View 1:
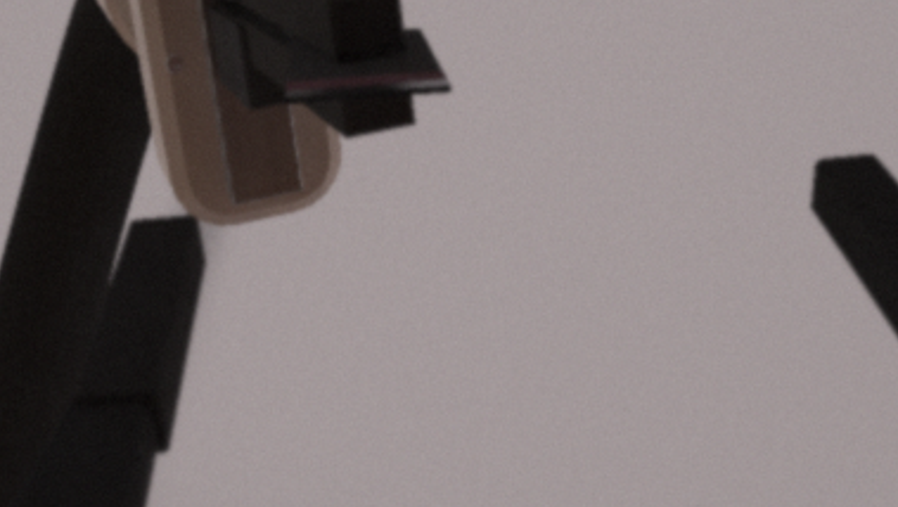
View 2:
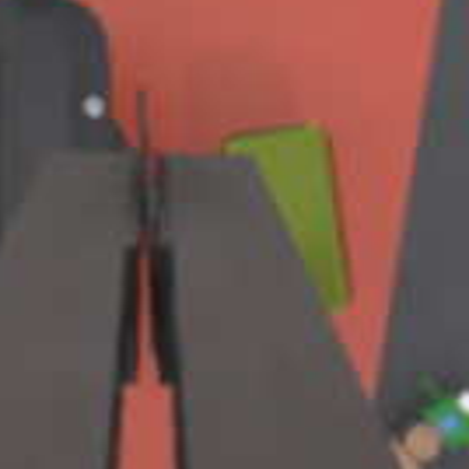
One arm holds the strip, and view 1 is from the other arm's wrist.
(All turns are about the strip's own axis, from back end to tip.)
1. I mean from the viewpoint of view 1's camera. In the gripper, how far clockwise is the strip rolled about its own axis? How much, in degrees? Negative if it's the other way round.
+4

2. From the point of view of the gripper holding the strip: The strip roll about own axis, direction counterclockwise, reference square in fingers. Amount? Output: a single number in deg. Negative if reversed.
+4
